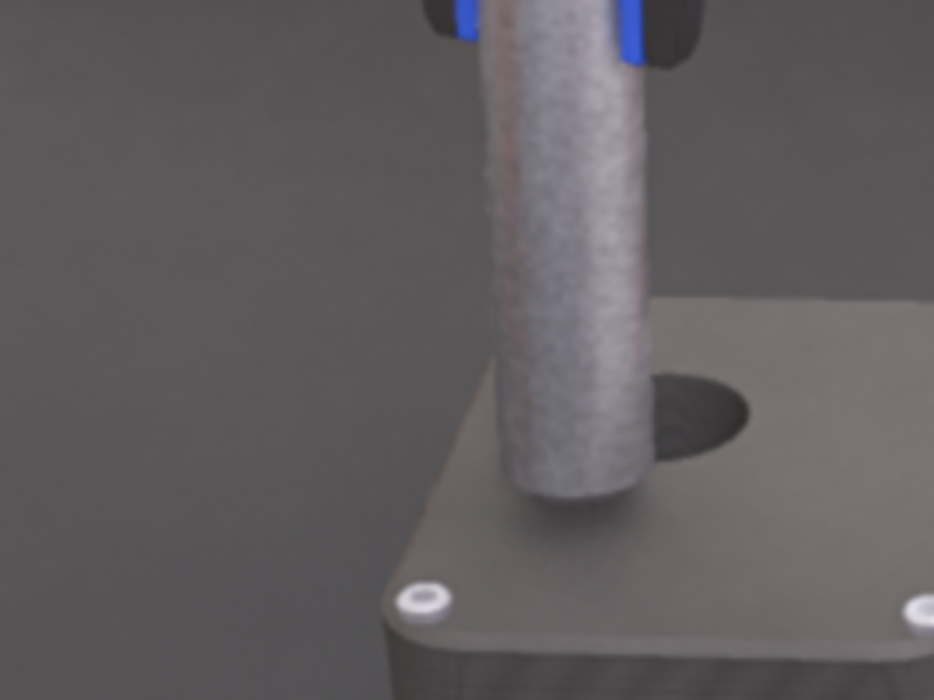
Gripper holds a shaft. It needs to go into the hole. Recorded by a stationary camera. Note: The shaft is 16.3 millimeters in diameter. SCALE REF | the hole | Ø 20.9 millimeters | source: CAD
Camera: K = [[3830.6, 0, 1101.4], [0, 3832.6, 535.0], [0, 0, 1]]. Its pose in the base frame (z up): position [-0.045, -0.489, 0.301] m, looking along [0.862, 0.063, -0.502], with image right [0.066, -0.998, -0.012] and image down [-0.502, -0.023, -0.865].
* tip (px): (577, 481)
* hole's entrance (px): (655, 417)
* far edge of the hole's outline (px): (651, 374)
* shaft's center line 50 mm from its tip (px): (560, 30)
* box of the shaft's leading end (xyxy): [519, 457, 635, 505]
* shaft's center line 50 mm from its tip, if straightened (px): (536, 44)
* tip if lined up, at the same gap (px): (654, 400)
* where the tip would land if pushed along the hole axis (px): (578, 498)
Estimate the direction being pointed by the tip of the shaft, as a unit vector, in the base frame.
[-0.08, 0.03, -1.00]
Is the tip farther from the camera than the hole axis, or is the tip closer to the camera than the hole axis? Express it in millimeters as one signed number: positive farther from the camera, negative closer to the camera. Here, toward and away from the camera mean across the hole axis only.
-16.9
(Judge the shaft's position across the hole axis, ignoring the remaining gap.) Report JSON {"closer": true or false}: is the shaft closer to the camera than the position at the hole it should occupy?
{"closer": true}
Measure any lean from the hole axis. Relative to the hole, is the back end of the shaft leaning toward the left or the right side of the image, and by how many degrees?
Toward the right side, 3 degrees
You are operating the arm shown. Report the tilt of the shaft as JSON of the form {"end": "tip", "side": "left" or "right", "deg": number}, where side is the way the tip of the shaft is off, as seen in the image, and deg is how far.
{"end": "tip", "side": "left", "deg": 3}
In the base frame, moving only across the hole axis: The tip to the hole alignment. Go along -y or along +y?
-y
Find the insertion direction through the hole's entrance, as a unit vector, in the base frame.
[0.00, 0.00, -1.00]
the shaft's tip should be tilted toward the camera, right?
no
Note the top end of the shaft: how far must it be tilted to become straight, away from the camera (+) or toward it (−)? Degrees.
-4°
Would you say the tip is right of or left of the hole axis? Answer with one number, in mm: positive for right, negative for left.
-9.0
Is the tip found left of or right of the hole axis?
left
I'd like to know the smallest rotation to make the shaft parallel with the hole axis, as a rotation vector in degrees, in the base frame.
[-2, -5, 0]
